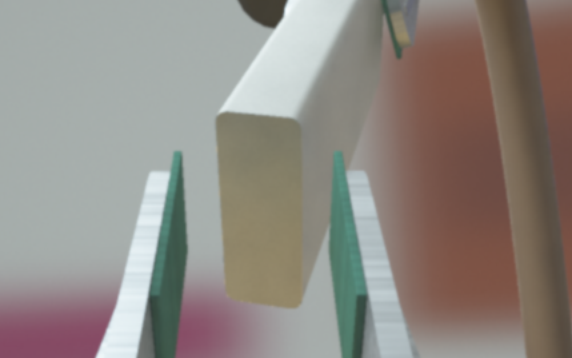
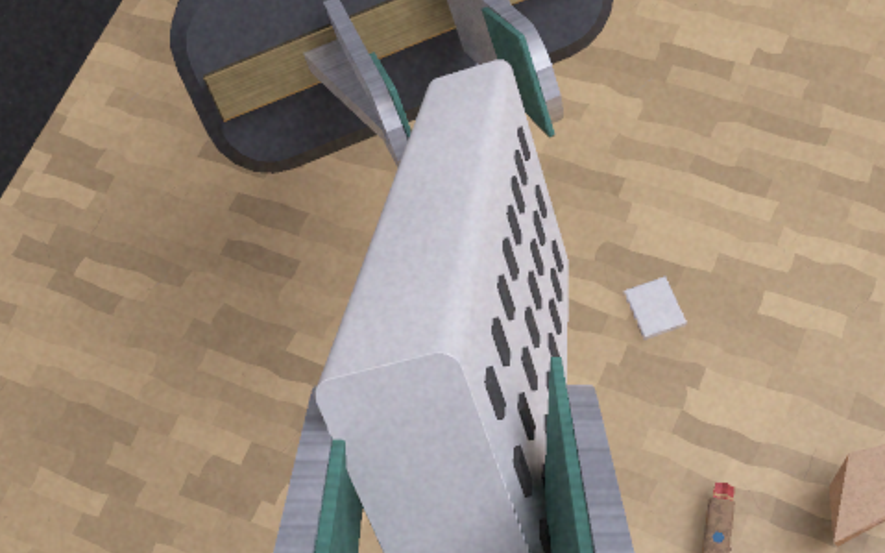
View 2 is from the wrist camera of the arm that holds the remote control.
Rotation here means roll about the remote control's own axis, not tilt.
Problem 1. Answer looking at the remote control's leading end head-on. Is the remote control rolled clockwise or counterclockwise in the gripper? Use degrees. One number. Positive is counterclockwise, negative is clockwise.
-18.1

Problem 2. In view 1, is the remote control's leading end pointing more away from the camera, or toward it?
Toward
